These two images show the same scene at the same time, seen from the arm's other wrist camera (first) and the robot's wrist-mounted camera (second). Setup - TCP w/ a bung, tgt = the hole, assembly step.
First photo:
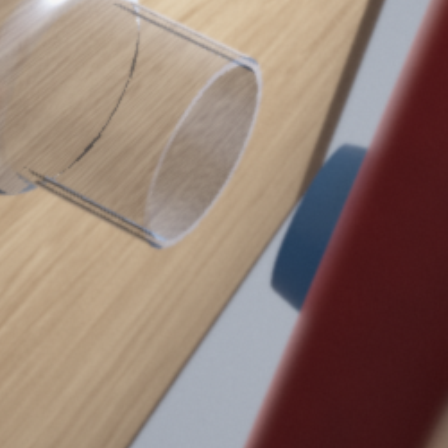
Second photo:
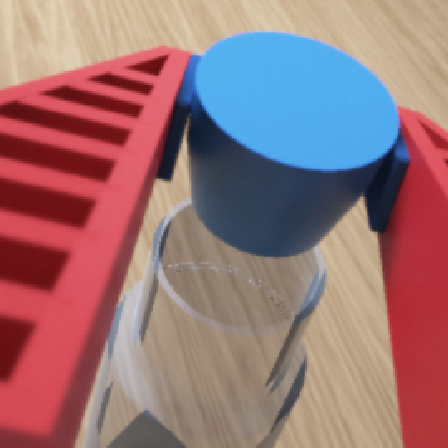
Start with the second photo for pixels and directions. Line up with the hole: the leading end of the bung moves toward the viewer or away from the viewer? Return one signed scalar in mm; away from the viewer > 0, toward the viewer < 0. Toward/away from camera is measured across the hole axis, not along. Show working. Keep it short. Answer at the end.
The second photo: leading end at (262, 199), hole at (240, 257)
The first photo: leading end at (312, 217), hole at (207, 153)
Let g be the gap along the axis, d the offset away from the second photo's camera, and s the offset to the right in the second photo
s ≈ 0.2 mm
In the second photo it looks 9.9 mm out along the axis: 0.66 g + 0.75 d = 9.9
In the first photo it looks 17.8 mm out along the axis: 0.94 g + 0.32 d + 0.08 s = 17.8
Solving: g = 20.6 mm, d = -4.9 mm
Answer: 4.9
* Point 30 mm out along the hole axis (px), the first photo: (377, 239)
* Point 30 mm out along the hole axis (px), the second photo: (282, 139)
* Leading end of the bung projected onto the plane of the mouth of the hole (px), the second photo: (234, 277)
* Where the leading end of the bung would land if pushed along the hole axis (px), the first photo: (193, 156)
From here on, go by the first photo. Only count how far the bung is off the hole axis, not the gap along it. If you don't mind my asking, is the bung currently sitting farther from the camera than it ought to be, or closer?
closer
